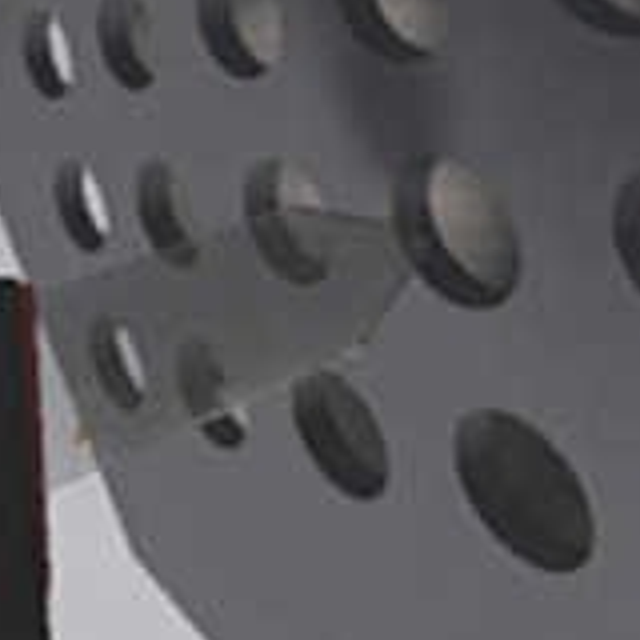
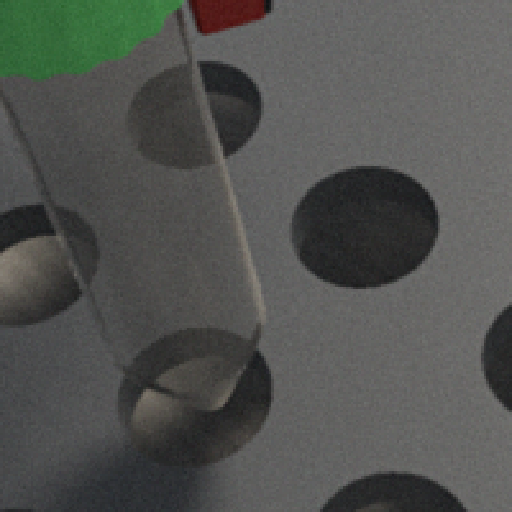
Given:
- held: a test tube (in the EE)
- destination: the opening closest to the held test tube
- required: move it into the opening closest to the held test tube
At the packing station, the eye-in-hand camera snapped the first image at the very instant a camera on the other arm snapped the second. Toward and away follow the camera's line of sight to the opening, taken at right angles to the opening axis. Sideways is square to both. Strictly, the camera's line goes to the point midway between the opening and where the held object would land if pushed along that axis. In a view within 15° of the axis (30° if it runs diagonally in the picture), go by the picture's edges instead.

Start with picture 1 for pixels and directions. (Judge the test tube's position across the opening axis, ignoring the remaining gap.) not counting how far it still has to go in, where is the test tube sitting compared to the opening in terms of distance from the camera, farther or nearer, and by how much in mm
farther, 3.2 mm
